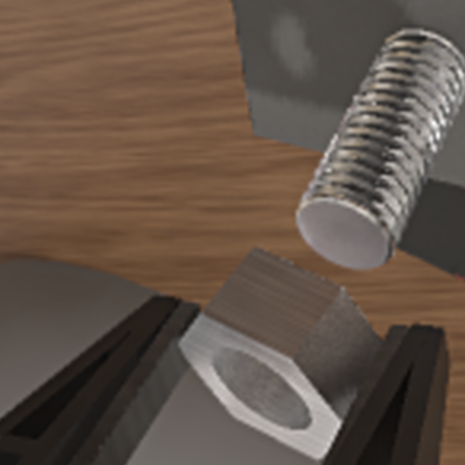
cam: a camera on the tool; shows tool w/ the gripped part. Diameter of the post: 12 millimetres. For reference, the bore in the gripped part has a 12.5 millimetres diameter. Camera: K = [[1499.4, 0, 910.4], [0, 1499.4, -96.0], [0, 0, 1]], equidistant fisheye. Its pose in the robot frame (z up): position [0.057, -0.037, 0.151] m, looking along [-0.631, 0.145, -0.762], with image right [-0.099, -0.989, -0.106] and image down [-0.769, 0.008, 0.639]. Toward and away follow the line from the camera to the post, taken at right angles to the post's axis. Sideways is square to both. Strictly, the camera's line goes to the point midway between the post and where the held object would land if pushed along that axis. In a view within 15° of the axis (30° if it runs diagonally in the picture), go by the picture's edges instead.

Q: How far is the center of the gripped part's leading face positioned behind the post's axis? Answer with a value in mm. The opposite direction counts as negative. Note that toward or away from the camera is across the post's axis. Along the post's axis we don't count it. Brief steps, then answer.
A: Leading end at (311, 320), post at (342, 236)
Gap along the axis ≈ 10.7 mm
Pushed straight on, it lands at (345, 247)
Its miss has a component of 9.4 px away from the viewer
Scale that way ≈ 5.17 px/mm
Offset = 9.4 / 5.17 = 1.8 mm
Final answer: 1.8
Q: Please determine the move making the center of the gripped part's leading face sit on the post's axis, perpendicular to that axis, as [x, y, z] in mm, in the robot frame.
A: [1.9, -0.4, -0.2]
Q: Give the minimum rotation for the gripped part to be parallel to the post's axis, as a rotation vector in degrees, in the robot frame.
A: [12, -1, -1]
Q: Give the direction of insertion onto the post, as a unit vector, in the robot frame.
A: [-0.08, 0.02, -1.00]
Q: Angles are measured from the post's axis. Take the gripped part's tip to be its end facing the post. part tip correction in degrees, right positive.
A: -10
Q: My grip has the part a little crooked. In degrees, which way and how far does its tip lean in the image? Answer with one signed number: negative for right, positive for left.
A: -10°
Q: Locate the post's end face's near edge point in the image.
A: (355, 208)
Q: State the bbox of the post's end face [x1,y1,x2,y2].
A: [295, 199, 391, 271]
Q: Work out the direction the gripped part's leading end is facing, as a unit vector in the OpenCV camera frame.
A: [0.29, -0.54, 0.79]
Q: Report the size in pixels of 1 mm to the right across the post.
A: 9.1
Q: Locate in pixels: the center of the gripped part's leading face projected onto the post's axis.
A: (308, 308)
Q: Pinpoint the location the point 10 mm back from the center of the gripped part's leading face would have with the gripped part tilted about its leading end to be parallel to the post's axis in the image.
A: (278, 393)
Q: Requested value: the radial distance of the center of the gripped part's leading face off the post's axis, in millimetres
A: 2.0 mm
